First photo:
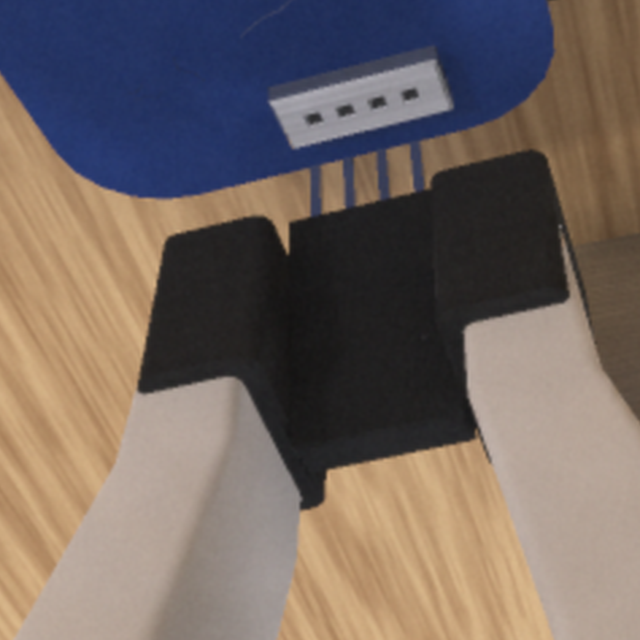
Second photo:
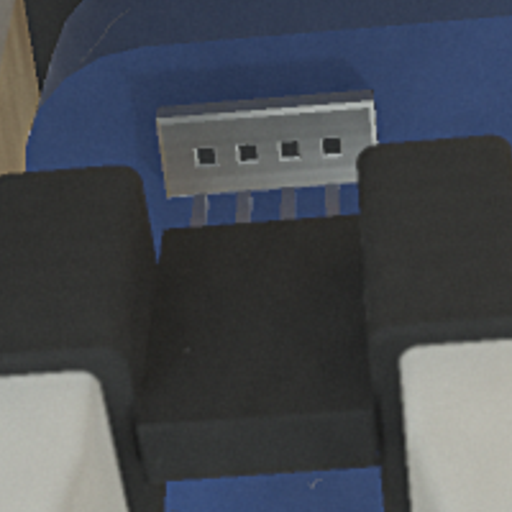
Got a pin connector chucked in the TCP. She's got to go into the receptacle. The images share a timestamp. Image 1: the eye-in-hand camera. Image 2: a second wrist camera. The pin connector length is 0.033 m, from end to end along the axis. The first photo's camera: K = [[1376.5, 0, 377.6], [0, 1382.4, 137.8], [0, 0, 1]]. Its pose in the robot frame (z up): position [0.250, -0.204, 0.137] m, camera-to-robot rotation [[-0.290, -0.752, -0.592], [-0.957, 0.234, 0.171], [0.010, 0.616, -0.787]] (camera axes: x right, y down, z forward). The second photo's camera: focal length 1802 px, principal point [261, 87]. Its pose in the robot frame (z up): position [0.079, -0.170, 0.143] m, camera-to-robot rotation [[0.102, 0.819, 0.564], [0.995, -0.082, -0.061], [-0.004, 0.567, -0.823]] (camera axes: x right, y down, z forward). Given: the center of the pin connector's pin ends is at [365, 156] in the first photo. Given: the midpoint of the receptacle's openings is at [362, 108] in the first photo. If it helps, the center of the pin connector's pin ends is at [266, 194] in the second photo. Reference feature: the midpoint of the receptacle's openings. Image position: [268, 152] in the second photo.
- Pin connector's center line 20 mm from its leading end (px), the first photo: [376, 319]
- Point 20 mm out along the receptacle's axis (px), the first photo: [372, 259]
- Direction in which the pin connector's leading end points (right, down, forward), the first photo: [-0.05, -0.73, 0.69]
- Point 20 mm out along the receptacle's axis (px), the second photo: [264, 279]
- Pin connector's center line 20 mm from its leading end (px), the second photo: [261, 334]
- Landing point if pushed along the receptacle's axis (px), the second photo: [268, 153]
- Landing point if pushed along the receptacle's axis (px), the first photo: [362, 107]
